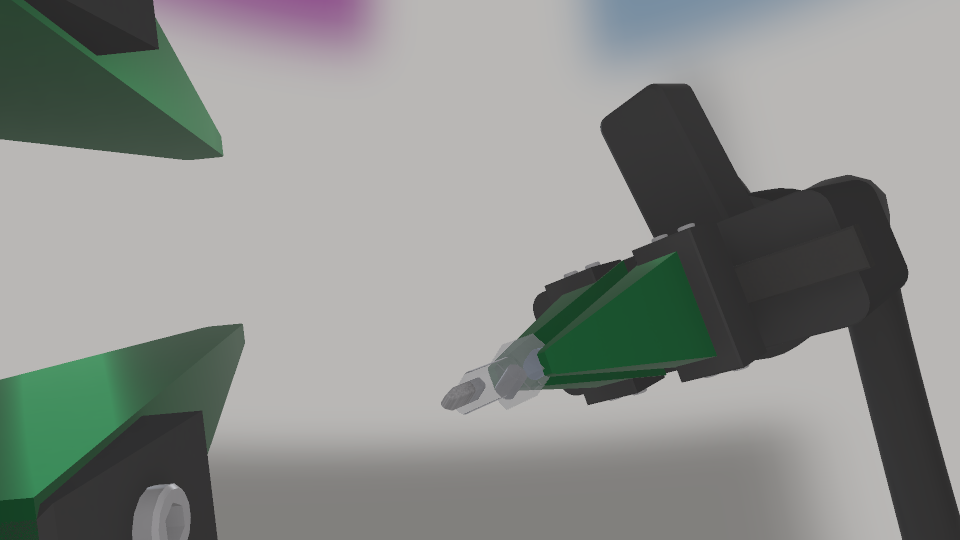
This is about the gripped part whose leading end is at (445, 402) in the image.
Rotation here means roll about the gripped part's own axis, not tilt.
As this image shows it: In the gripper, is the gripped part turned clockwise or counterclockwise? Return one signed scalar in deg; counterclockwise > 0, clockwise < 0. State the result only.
31
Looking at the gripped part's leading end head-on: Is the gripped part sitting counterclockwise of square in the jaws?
yes
